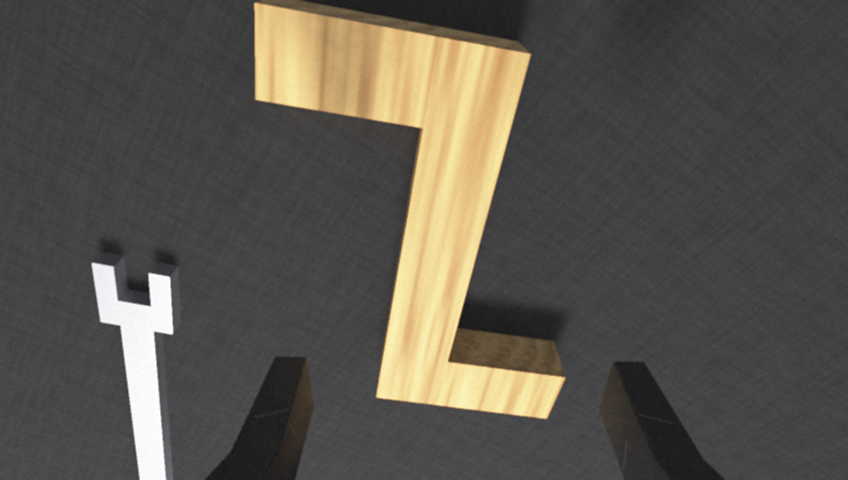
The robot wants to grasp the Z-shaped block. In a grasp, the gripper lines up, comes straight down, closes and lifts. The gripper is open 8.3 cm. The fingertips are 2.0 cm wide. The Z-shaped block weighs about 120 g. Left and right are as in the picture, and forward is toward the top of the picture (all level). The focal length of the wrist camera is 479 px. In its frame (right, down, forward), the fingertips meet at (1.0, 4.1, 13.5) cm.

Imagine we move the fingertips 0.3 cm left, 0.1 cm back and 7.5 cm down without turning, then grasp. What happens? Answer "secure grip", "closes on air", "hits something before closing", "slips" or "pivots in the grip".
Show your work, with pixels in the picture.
Open fingertips: (340, 244) and (540, 247)
Their height above the table: 1.2 cm
Way in: clear.
The fingers overlap it by 1.2 cm from their tips.
Width at the pads: 3.1 cm
Once gripped, the pads press on it head-on.
Weight: about 120 g
Center of mass: (436, 246), 0.0 cm horizontally from the middle of where it's gripped
The pads can hold that.
Answer: secure grip
